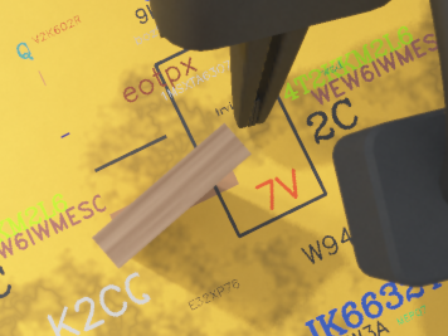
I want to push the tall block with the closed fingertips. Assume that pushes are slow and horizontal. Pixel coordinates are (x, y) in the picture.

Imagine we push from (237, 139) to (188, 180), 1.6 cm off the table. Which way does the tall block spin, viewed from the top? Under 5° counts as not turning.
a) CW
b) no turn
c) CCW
b
